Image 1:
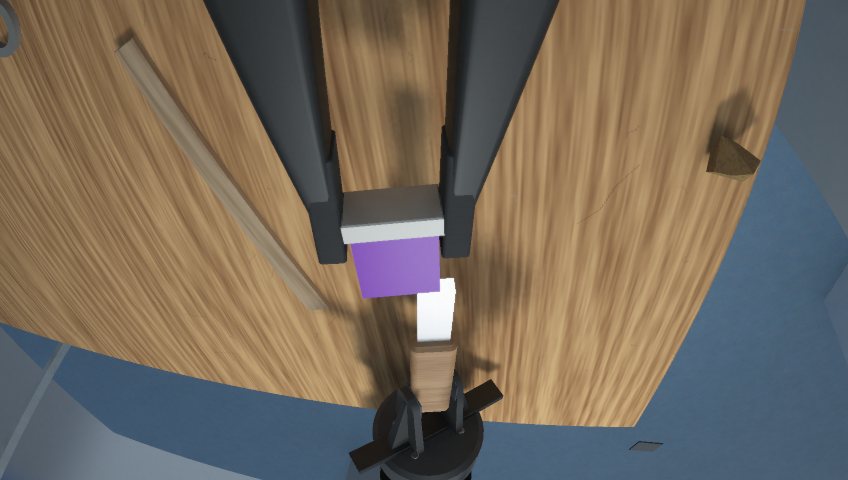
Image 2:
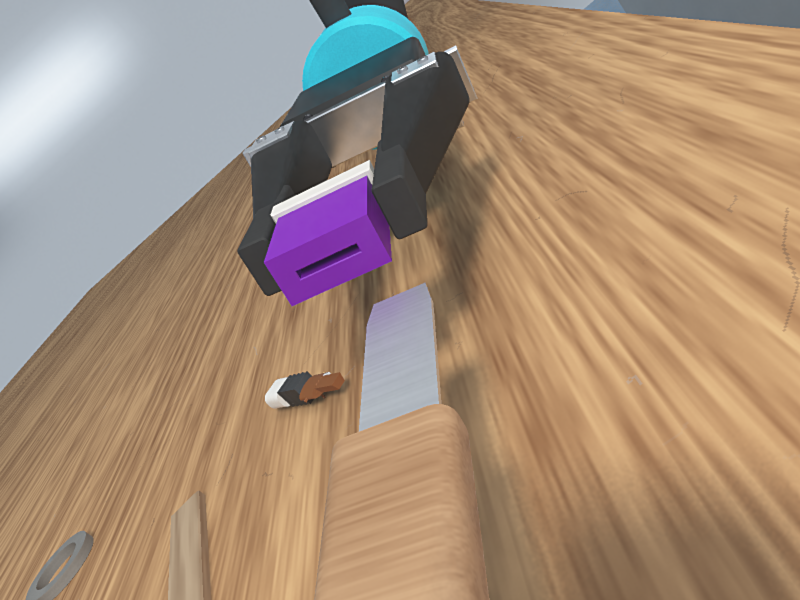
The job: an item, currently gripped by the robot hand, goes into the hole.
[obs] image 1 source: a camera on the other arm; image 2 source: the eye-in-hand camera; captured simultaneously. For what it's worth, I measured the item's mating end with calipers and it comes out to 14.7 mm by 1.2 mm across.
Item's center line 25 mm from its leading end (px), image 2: (399, 362)
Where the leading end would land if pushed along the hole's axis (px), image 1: (436, 257)
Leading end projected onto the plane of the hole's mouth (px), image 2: (397, 270)

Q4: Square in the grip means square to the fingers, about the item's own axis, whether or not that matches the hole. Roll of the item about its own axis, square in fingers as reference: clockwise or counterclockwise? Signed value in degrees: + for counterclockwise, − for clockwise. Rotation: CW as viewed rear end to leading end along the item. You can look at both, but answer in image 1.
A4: +26
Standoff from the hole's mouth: 12.0 mm

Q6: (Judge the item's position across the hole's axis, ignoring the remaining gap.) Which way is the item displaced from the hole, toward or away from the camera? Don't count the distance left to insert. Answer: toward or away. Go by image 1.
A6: away

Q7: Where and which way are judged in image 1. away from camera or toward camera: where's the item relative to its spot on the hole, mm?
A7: away from camera, 9.4 mm

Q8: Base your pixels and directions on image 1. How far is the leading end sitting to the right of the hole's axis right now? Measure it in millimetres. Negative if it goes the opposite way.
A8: +13.2

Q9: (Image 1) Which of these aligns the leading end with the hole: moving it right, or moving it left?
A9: Left
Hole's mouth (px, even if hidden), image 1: (400, 280)
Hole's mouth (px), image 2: (328, 261)

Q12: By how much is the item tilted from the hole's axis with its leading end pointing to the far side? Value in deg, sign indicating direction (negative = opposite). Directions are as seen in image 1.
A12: -1

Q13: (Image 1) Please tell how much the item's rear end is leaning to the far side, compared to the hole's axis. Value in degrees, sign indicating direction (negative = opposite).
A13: +1
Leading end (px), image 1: (437, 278)
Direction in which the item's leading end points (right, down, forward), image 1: [0.01, -0.68, -0.73]
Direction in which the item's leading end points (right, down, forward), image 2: [0.00, -0.51, 0.86]
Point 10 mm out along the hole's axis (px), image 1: (402, 297)
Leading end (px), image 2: (399, 294)

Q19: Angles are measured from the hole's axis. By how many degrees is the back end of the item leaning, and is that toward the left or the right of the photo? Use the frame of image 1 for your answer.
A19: 3°, toward the left.

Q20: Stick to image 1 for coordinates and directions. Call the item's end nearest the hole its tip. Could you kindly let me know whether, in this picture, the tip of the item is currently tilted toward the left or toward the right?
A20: The tip is tilted toward the right.
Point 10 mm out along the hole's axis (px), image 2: (325, 281)
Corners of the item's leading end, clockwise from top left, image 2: (373, 304), (425, 282), (426, 284), (374, 306)

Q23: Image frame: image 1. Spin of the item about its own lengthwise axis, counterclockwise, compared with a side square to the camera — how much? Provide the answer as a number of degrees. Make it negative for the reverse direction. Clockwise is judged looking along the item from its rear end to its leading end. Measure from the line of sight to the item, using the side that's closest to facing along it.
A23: -7

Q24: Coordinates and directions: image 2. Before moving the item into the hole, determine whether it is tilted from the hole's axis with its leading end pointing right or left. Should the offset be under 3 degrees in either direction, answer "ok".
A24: ok
